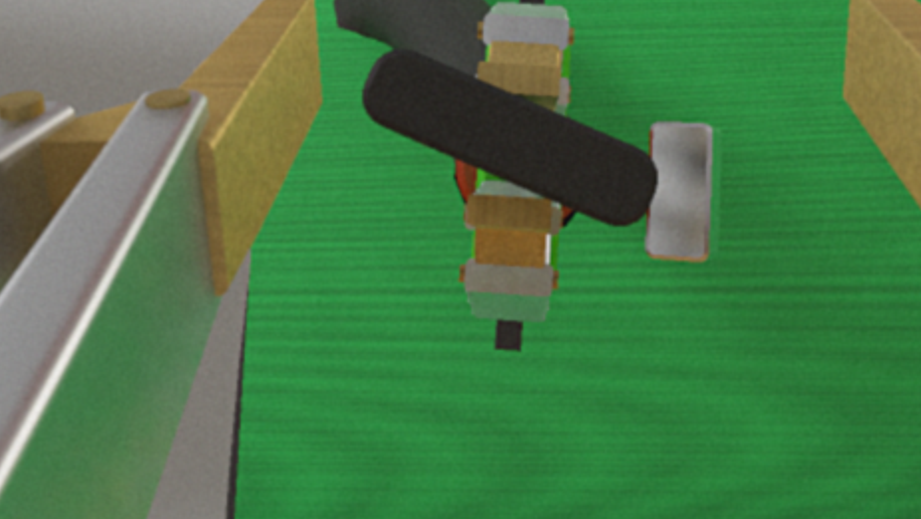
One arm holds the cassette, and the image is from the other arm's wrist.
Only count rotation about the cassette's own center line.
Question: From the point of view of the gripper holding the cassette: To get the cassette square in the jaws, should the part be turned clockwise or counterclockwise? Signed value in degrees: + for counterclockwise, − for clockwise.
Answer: -19.4

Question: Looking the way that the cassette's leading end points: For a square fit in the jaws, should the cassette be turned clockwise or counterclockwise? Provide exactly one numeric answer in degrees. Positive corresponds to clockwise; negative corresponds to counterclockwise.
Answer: 19.4
